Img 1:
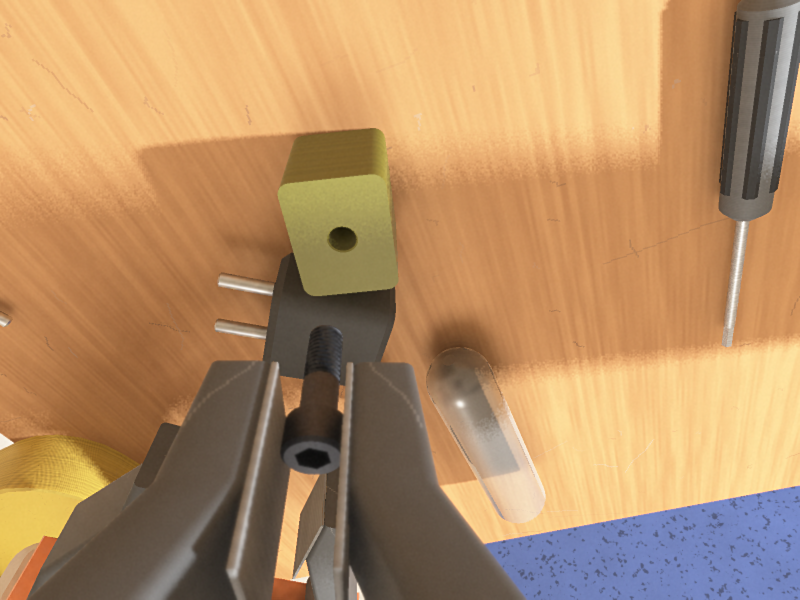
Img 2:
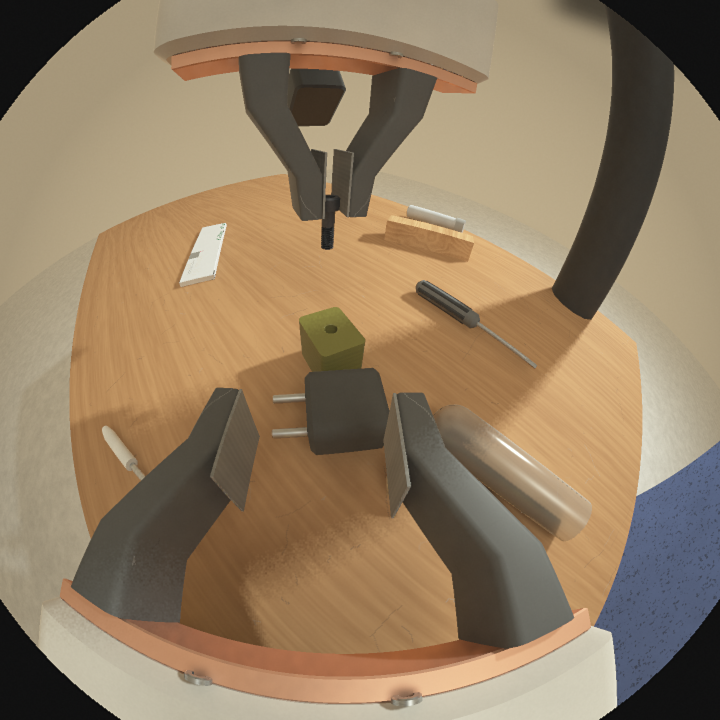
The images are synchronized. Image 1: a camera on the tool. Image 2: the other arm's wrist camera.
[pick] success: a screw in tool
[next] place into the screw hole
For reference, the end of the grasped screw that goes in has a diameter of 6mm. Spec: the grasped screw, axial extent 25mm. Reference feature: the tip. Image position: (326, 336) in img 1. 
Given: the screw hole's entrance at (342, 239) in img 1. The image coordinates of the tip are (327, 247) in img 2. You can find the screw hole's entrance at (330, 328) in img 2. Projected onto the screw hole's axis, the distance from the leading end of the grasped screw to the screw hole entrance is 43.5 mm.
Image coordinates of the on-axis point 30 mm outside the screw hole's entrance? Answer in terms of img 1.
(334, 319)
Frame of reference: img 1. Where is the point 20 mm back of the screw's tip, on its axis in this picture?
(316, 431)
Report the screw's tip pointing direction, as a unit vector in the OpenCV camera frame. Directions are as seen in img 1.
[-0.03, -0.64, 0.77]
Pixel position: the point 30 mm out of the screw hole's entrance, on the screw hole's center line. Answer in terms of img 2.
(332, 280)
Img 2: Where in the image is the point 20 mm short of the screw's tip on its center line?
(328, 206)
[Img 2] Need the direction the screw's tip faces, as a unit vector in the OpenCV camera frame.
[-0.09, 0.66, 0.74]
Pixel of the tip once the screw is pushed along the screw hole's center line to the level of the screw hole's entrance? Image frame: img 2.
(326, 319)
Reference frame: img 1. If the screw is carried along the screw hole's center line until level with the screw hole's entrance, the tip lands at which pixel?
(340, 211)
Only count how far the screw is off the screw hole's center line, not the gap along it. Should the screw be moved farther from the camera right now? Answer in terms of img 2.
No
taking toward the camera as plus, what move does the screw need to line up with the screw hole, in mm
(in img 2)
+7.7 mm
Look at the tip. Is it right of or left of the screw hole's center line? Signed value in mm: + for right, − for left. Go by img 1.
-1.1
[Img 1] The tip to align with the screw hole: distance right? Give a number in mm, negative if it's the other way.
+1.1
